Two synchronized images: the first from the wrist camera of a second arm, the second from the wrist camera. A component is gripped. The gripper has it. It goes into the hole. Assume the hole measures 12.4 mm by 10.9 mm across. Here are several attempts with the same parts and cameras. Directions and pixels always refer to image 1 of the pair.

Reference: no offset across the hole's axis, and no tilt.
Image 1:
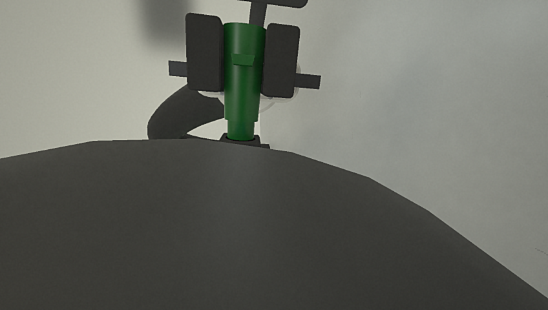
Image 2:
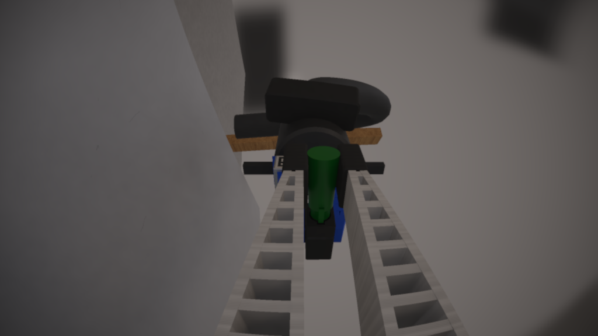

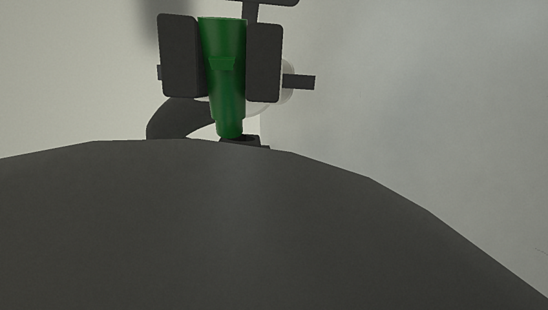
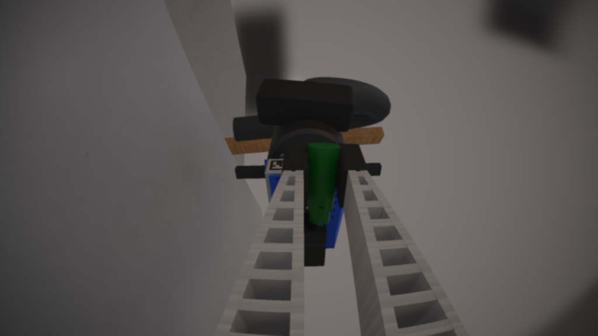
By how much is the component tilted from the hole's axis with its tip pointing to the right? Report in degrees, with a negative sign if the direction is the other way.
+4

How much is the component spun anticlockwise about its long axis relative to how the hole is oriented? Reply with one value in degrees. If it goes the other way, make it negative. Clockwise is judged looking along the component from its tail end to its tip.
0

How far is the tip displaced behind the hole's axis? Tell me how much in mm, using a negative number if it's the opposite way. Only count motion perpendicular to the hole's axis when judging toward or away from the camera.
+1.8

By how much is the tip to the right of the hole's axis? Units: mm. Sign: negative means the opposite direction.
-3.9

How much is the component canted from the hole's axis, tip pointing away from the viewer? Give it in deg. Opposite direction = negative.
+17
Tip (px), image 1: (229, 132)
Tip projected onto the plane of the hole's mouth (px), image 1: (229, 136)
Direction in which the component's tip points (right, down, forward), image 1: [-0.05, 0.83, 0.56]

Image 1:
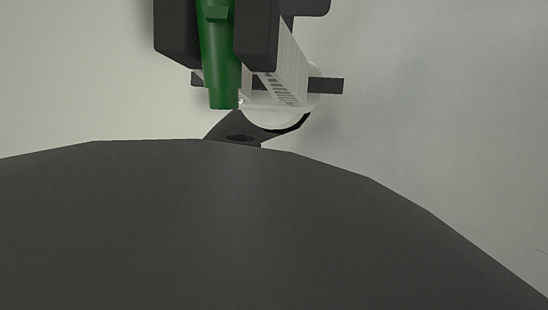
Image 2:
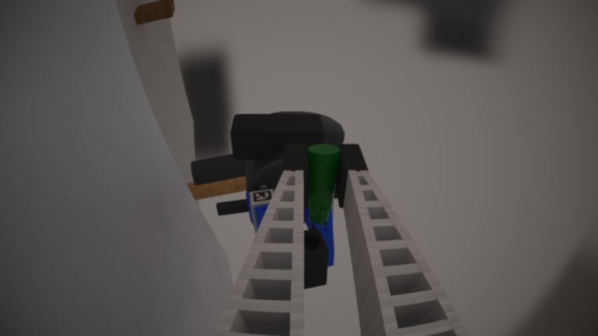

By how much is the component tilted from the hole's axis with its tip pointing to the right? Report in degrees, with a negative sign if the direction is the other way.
+4

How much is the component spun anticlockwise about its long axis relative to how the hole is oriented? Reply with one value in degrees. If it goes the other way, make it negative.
0

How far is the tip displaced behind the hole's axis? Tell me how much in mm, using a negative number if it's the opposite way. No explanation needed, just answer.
-3.4

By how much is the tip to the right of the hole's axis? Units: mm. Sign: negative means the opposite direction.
-5.8

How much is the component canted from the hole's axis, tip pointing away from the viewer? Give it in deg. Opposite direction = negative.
-1
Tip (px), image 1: (224, 108)
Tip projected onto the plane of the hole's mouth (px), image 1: (223, 139)
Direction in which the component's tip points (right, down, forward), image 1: [-0.01, 0.96, 0.29]
